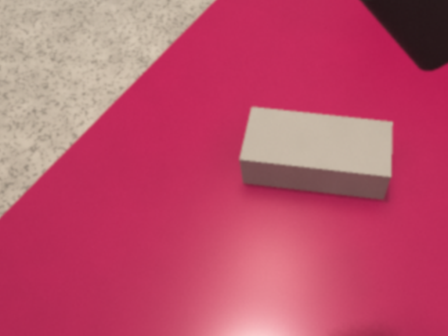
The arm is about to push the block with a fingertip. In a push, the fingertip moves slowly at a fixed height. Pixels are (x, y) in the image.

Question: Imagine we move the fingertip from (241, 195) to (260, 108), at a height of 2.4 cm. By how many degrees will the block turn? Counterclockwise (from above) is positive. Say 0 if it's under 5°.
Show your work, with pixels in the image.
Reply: In the image, it goes mostly up.
The center of mass is at (316, 152). Projected to the push's height, it's at (317, 144).
The push's line passes left of the center of mass.
Pushing up, left of the center of mass, turns it clockwise.
Answer: -41
